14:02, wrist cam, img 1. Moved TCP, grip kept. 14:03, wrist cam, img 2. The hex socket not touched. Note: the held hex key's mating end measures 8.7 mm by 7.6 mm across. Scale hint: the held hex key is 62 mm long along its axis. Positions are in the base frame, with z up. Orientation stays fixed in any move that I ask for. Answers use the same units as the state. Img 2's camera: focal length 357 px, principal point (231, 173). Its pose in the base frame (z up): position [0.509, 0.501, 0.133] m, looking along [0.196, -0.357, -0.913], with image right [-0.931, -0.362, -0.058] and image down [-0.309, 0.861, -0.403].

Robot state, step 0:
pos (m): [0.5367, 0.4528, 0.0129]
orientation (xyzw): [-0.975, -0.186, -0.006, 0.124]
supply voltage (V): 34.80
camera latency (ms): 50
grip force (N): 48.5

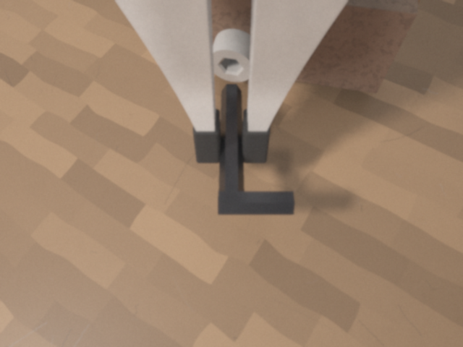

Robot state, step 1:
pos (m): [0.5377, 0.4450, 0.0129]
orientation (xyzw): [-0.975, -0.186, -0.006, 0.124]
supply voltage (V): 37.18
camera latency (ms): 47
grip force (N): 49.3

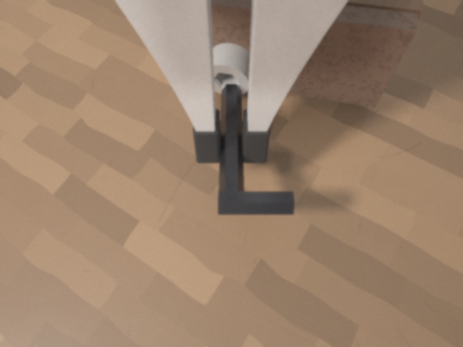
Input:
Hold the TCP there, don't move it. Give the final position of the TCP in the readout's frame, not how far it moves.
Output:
[0.5377, 0.4450, 0.0129]
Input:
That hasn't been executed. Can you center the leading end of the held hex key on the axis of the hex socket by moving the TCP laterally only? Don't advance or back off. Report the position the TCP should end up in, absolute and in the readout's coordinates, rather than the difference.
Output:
[0.5401, 0.4453, 0.0166]
